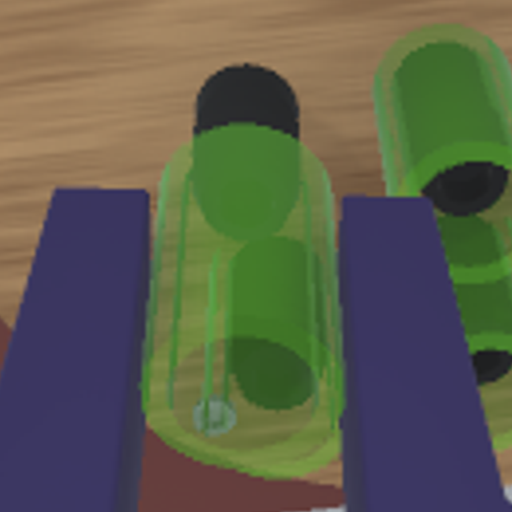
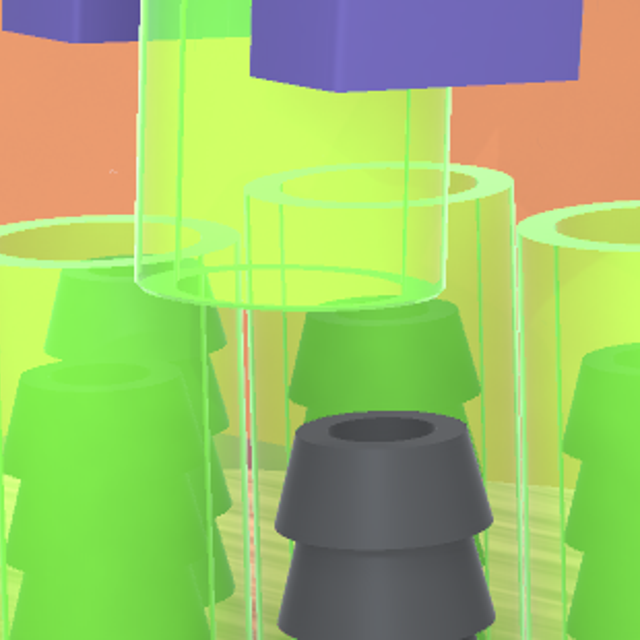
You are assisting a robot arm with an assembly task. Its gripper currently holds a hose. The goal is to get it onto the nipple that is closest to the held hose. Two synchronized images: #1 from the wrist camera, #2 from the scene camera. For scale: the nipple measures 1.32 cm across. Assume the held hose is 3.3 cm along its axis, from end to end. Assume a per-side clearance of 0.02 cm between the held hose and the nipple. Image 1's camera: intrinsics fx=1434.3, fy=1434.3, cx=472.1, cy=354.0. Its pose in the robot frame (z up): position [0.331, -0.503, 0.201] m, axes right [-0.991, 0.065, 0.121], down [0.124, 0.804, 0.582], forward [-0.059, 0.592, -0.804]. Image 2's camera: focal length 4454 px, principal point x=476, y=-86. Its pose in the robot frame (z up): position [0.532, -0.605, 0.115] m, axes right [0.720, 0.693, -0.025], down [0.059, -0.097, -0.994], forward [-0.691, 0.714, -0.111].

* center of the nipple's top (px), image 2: x=381, y=429
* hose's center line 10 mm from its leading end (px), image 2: x=294, y=118
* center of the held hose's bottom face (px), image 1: x=246, y=197
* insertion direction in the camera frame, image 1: [-0.12, -0.58, 0.80]

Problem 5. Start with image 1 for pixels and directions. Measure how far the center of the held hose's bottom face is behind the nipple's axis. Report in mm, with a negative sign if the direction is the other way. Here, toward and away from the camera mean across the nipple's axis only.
-6
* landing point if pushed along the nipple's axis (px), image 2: x=294, y=445

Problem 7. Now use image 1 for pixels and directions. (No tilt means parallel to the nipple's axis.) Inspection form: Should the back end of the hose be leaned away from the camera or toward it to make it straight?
The back end should be leaned 4° toward the camera.

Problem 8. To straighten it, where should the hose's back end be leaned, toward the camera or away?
It should be leaned toward the camera.
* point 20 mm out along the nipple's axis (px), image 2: x=372, y=100
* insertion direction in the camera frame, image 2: [0.02, 0.99, 0.11]
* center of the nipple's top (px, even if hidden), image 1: x=246, y=203
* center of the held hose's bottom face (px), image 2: x=290, y=287
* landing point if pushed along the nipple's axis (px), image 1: x=246, y=155
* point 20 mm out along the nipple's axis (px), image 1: x=244, y=298

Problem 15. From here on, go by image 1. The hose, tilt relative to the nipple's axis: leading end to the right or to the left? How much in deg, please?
0°
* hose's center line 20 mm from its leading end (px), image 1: x=244, y=310

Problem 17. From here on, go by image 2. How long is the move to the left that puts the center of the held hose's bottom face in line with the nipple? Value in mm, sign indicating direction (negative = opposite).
-5
